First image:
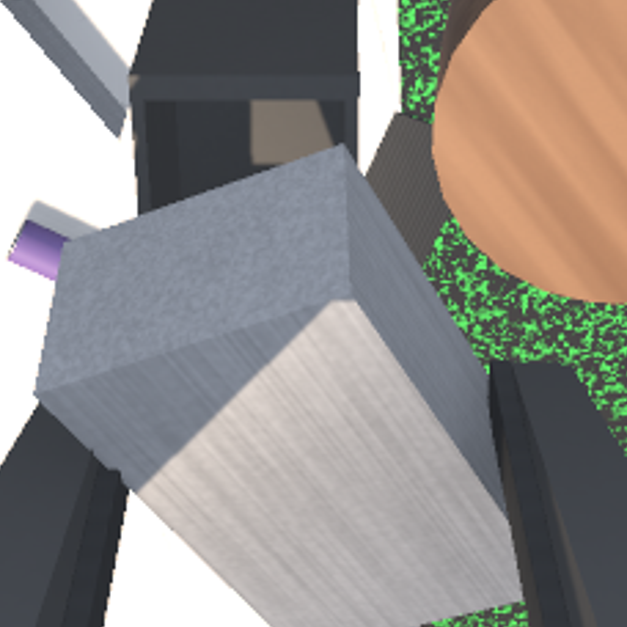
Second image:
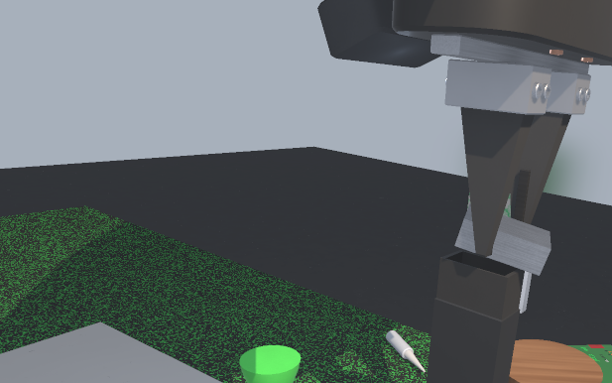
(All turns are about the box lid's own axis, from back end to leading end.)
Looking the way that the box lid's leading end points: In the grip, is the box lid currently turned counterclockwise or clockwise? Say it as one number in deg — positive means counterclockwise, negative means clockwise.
25

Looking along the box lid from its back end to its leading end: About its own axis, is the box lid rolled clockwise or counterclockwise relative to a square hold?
counterclockwise
